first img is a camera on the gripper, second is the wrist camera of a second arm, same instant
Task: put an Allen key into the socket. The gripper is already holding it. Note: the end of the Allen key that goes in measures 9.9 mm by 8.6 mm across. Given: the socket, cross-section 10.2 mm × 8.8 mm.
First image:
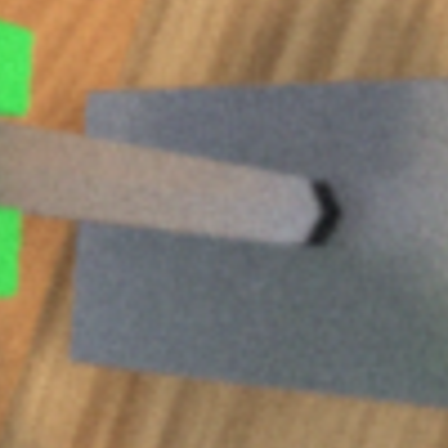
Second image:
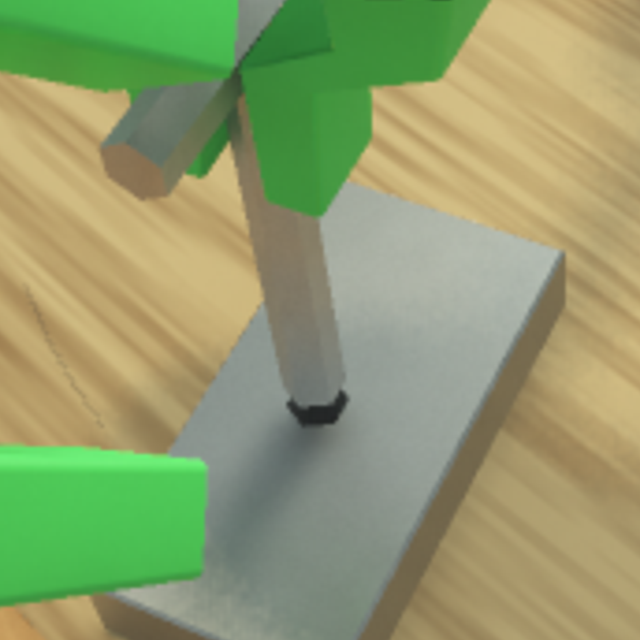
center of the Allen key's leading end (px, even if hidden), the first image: [291, 211]
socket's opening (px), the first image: [310, 213]
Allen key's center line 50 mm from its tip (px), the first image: [20, 170]
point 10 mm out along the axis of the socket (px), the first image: [266, 208]
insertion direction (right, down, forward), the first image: [0.60, 0.09, 0.80]
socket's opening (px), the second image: [317, 402]
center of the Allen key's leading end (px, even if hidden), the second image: [315, 385]
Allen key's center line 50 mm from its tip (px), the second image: [272, 168]
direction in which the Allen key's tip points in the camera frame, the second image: [0.03, 0.62, 0.79]
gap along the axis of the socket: 5 mm
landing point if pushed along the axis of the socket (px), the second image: [318, 402]
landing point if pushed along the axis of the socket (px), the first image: [310, 214]
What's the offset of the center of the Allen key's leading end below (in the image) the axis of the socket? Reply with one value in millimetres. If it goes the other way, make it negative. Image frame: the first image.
0
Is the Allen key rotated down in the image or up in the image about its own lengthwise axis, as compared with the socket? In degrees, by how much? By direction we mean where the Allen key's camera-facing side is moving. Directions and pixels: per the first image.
0 deg
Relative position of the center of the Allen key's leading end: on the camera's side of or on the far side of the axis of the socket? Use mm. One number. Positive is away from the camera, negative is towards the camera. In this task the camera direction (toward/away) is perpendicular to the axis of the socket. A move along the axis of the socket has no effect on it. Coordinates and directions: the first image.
0
